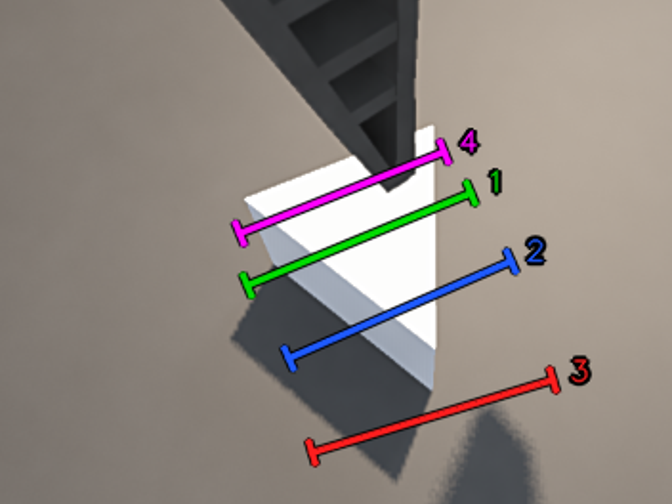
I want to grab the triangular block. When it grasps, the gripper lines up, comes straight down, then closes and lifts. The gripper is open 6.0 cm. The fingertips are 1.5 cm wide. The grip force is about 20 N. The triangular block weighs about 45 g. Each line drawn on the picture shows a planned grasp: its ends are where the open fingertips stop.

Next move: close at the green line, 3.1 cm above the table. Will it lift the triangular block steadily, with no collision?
Yes.
